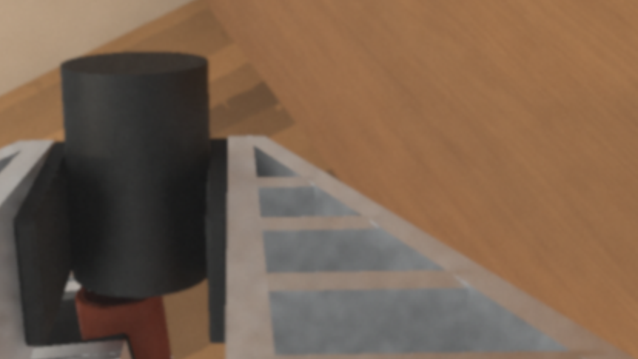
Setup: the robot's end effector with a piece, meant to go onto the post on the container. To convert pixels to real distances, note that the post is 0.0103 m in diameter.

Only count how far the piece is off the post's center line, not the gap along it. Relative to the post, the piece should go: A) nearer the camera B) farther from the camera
B

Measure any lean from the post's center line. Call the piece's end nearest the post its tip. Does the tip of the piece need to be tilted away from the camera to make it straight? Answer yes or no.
yes

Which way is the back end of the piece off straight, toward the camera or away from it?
Away from the camera, by 2°.

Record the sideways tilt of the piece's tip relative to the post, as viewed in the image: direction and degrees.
Left, 6°

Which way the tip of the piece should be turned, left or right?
It should be turned to the right.

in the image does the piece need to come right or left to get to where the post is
left

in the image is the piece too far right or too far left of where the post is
too far right
